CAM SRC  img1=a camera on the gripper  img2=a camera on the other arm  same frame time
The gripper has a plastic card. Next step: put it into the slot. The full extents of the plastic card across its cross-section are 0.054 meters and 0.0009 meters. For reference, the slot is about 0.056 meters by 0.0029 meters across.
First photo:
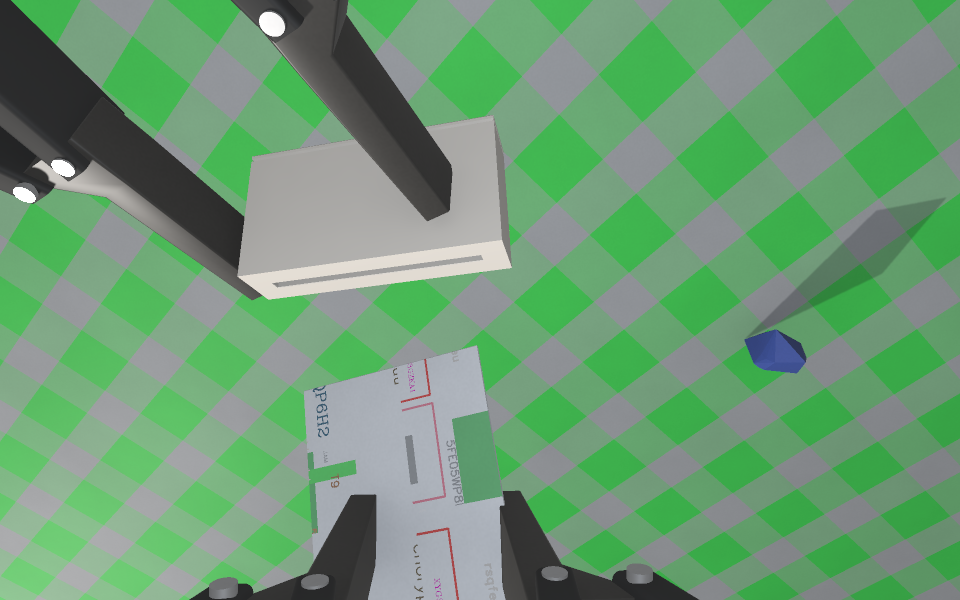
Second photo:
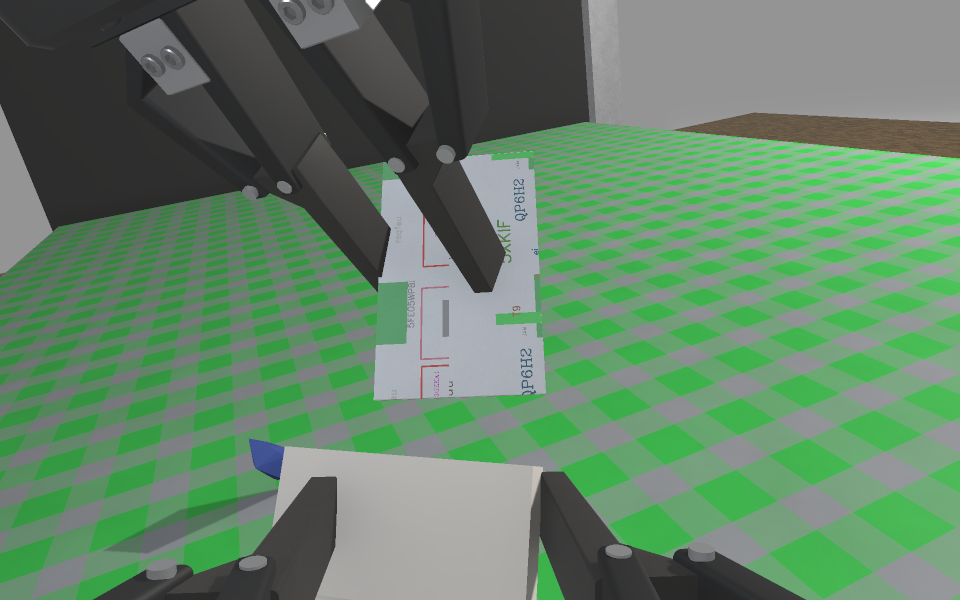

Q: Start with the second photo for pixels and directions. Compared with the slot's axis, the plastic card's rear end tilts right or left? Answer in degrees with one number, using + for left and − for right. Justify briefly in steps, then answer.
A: Leading end at (458, 397)
30 mm back along its center line: (458, 305)
If it were straight, that would be at (466, 304)
The difference has a component of 8.2 px left
At about 3.08 px/mm, that's 8.2 / 3.08 = 2.7 mm
Its rear end leans asin(2.7 / 30) = 5° that way, so its leading end points right
Final answer: 5
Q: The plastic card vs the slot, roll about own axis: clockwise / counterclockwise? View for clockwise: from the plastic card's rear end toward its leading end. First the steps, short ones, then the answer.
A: Across its leading end, its midline runs from (378, 400) to (541, 394)
Matched to the slot, that would run from (381, 402) to (540, 392)
So it's rolled about 8° counterclockwise
Final answer: counterclockwise
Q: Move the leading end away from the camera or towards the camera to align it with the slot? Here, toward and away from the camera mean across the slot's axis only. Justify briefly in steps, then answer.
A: The second photo: leading end at (458, 397), slot at (412, 456)
The first photo: leading end at (387, 369), slot at (375, 272)
Let g be the gap along the axis, d the offset away from the second photo's camera, and s the offset to the right in the second photo
s ≈ 11.7 mm
In the second photo it looks 18.8 mm out along the axis: 1.0 g = 18.8
In the first photo it looks 3.9 mm across the axis (right is positive): 0.64 d - 0.77 s = 3.9
Solving: g = 18.8 mm, d = 20.2 mm
Final answer: towards
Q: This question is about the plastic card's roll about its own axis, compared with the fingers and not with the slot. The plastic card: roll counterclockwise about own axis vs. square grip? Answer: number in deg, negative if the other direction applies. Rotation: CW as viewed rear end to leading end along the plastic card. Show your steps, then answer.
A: Across its leading end, its midline runs from (378, 400) to (541, 394)
Square in the fingers, that would run from (392, 405) to (533, 388)
So it's rolled about 23° counterclockwise
Final answer: 23
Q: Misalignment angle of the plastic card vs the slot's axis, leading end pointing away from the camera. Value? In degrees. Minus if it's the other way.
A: -5
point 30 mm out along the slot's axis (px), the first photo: (373, 385)
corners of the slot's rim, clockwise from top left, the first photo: (272, 283), (481, 255), (483, 260), (278, 287)
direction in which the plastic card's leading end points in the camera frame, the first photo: [-0.16, -0.91, 0.37]
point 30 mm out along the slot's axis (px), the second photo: (423, 347)
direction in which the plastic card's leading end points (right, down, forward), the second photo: [0.02, 0.94, -0.33]
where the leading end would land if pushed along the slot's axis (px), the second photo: (453, 459)
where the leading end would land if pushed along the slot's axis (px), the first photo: (388, 307)
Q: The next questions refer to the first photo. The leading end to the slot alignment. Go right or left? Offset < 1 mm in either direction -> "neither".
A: left
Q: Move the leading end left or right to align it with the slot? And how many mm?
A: 3.6 mm left
